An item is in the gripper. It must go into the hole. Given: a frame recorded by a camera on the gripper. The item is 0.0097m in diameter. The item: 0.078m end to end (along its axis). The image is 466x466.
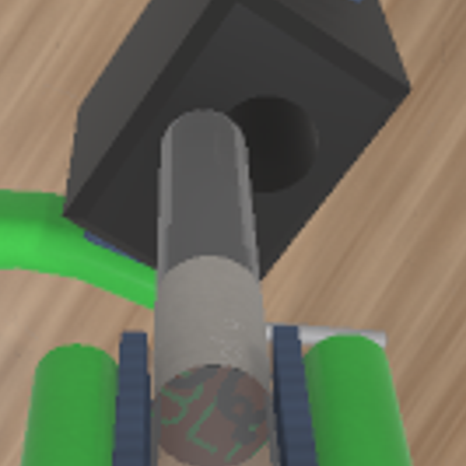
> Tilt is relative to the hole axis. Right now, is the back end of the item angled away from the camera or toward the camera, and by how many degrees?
Toward the camera, 3 degrees
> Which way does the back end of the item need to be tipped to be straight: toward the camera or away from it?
The back end needs to be tipped away from the camera.
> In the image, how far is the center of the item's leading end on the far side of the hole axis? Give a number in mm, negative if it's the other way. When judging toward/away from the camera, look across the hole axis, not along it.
-2
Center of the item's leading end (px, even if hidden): (203, 147)
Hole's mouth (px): (265, 145)
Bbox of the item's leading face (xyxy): [165, 111, 241, 182]
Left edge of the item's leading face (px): (165, 150)
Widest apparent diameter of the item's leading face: 76 px
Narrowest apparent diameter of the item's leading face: 71 px
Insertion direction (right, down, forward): [-0.01, -0.52, 0.85]
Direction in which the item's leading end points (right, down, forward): [-0.01, -0.48, 0.88]
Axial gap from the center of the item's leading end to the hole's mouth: 3 mm
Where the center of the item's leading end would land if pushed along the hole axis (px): (203, 137)
